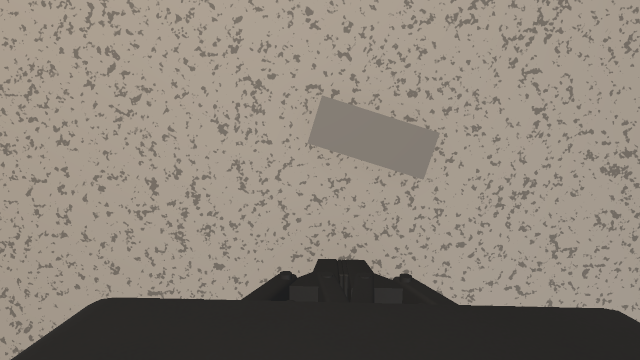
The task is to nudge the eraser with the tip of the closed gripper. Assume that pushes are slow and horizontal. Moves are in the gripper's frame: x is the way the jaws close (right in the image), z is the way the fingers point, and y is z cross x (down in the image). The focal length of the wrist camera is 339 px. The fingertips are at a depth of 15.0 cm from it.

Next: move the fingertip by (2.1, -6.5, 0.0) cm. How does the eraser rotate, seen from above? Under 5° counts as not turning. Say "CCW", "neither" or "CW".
CCW

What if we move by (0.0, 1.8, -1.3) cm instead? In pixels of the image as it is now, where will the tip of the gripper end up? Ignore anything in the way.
(341, 328)
